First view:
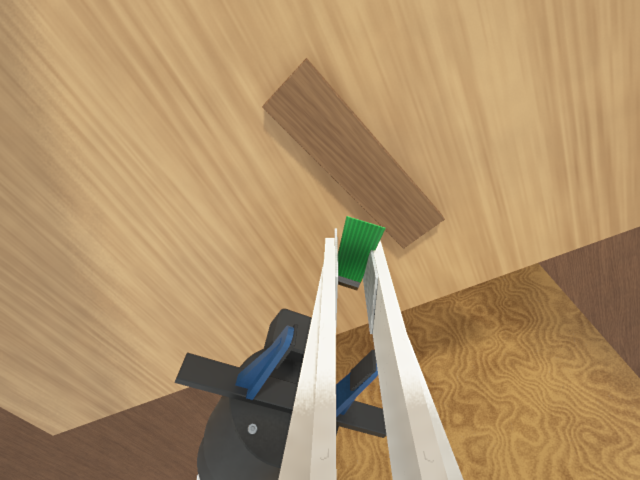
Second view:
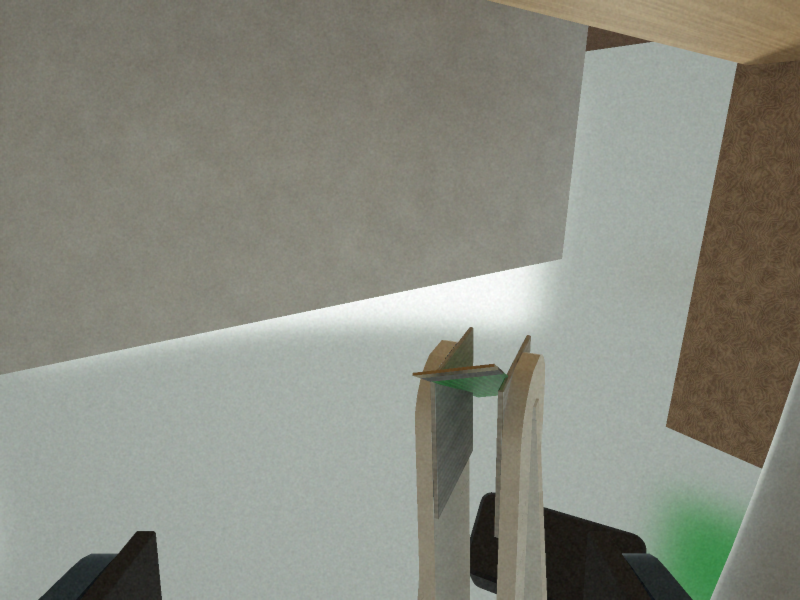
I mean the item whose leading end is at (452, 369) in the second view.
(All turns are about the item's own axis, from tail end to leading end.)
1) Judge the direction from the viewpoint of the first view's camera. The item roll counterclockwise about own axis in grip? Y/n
No

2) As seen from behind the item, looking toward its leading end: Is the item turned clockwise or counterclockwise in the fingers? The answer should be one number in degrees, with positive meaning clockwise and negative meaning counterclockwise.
16

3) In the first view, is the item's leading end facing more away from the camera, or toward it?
Away

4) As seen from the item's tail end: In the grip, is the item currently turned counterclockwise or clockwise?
Clockwise
